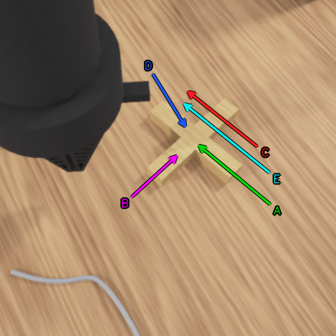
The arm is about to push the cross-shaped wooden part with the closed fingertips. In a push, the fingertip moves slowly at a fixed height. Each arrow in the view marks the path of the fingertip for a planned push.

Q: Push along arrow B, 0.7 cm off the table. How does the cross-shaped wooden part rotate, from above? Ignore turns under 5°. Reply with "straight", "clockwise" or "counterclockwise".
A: straight
